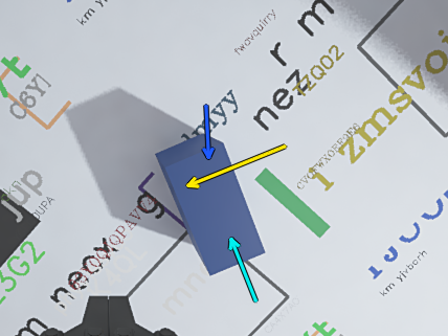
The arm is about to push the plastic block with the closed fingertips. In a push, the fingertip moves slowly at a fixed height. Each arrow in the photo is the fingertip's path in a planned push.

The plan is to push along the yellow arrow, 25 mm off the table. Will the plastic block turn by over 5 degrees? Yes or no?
Yes
